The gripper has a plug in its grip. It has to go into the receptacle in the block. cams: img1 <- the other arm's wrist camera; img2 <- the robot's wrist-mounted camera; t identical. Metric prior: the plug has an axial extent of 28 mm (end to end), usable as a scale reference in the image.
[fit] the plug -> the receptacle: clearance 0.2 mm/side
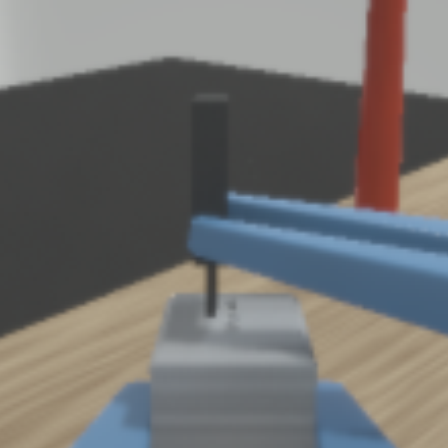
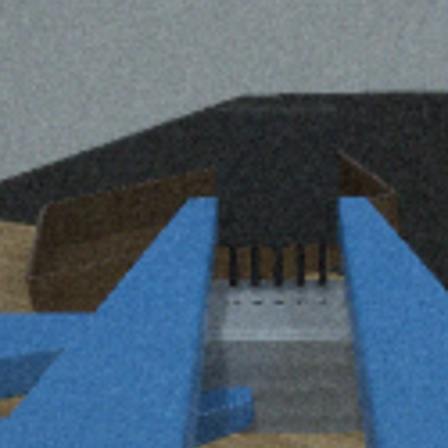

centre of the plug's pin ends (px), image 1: (212, 303)
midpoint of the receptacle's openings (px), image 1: (231, 314)
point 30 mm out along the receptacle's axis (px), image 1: (231, 96)
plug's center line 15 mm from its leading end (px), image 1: (211, 196)
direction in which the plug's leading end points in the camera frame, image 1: [0.00, 0.97, 0.24]
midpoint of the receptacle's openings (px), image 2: (279, 301)
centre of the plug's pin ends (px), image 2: (278, 284)
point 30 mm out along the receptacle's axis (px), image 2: (277, 111)
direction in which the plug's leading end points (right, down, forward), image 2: [0.01, 0.98, 0.19]
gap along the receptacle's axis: 1.6 mm
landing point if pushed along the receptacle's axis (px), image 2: (278, 294)
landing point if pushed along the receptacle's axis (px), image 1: (212, 314)

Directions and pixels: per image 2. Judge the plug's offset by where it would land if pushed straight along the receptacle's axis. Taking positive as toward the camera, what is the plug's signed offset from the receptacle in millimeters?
-2.6 mm

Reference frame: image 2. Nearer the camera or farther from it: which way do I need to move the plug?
Nearer the camera.

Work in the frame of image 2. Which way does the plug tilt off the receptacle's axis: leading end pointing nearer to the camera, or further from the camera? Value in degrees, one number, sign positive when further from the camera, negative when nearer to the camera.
0.0

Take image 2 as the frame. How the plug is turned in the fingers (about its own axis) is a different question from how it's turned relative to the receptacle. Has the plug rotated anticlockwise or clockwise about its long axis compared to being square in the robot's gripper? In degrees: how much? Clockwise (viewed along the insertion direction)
0.0°

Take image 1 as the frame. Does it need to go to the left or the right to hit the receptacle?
right
